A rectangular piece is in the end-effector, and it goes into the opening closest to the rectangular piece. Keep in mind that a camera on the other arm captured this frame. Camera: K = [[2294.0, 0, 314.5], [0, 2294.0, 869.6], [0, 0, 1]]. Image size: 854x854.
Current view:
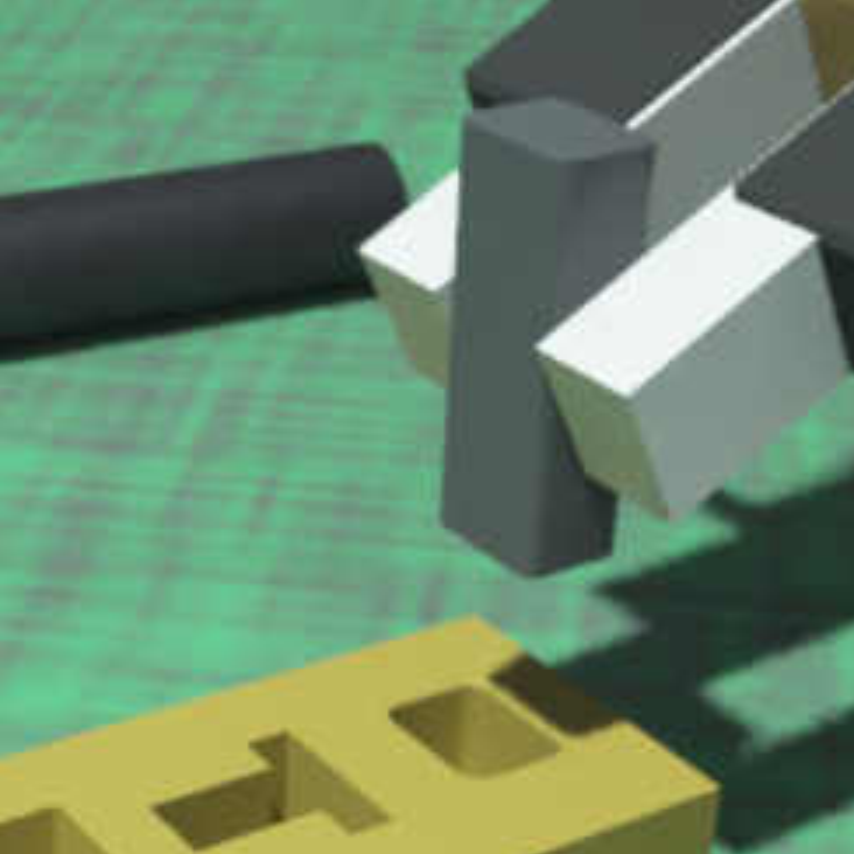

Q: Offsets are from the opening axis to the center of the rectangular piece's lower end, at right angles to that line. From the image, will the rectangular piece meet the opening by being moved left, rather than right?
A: Yes
